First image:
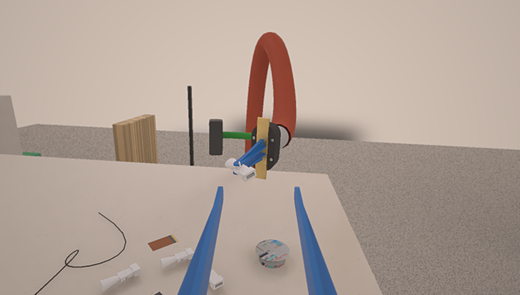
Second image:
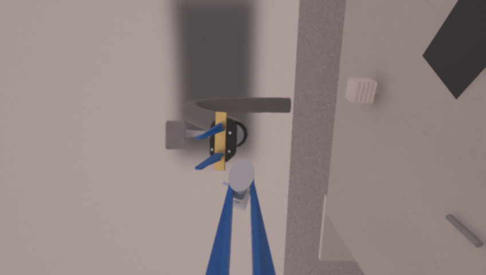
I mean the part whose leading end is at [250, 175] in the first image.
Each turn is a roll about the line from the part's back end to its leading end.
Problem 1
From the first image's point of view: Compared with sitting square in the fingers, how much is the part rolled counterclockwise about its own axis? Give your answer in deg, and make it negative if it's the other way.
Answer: 18.6
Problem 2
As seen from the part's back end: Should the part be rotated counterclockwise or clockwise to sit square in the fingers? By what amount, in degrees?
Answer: Counterclockwise, 18.6 degrees
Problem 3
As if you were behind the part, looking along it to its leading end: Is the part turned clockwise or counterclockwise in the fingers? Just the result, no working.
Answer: Clockwise
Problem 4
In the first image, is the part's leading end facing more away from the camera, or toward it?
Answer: Toward
